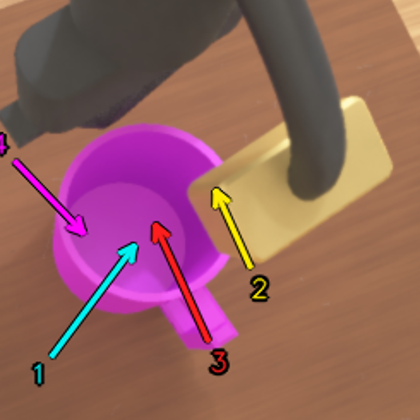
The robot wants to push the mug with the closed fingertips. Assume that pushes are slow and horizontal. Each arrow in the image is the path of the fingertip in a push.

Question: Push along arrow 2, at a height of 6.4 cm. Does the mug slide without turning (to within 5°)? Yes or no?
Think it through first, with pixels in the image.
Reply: The push goes from (250, 266) to (216, 191).
In the image, it goes mostly up.
The center of mass is at (137, 242). Projected to the push's height, it's at (148, 230).
The push's line passes right of the center of mass.
Pushing up, right of the center of mass, turns it counterclockwise.
Answer: No
